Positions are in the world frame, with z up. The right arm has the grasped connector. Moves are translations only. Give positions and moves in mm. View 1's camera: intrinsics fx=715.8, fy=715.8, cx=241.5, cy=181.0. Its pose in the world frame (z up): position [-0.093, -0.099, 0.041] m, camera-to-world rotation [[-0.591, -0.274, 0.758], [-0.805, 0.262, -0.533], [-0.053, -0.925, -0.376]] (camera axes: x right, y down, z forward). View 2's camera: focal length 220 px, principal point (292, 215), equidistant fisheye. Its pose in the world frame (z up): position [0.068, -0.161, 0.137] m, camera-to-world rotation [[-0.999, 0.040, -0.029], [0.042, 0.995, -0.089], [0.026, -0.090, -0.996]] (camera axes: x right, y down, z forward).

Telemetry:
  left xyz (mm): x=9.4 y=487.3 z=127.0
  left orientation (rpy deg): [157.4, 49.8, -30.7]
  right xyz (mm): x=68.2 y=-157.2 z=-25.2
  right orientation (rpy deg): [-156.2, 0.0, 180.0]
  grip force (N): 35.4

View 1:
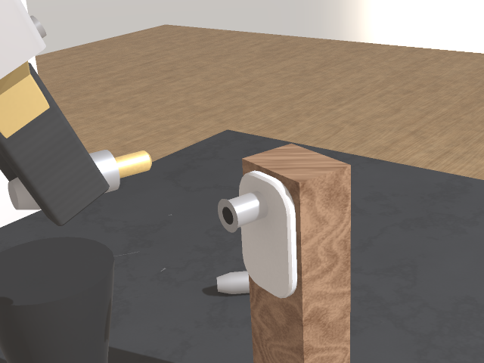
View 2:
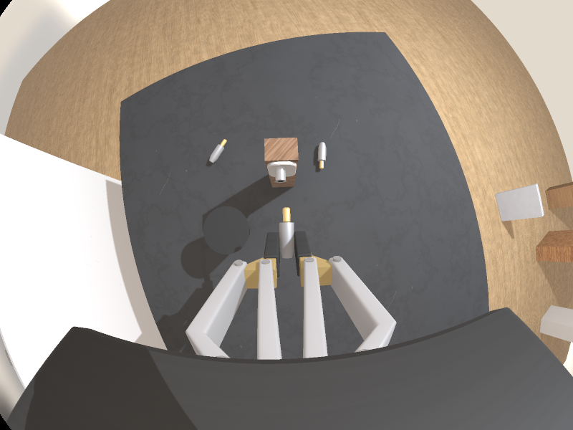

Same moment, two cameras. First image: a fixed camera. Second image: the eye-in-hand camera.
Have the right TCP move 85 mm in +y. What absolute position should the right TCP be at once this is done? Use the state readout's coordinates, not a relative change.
x=68.2 y=-72.2 z=-25.2
